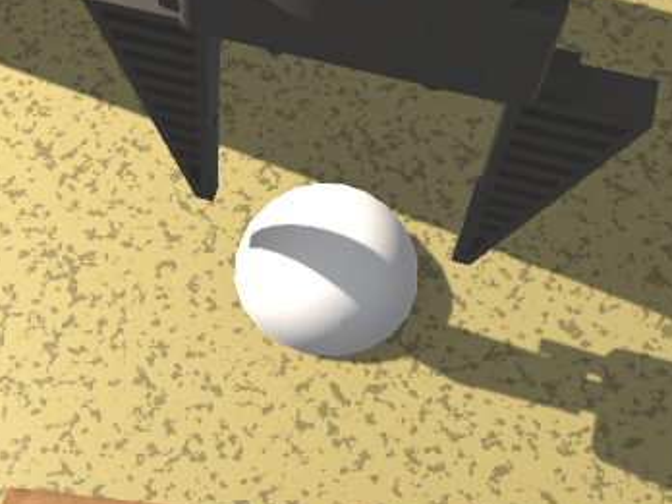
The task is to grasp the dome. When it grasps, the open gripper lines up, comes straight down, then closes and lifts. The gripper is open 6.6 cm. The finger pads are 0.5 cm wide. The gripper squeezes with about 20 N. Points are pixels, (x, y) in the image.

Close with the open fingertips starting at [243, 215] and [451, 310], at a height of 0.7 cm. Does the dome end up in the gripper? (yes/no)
yes
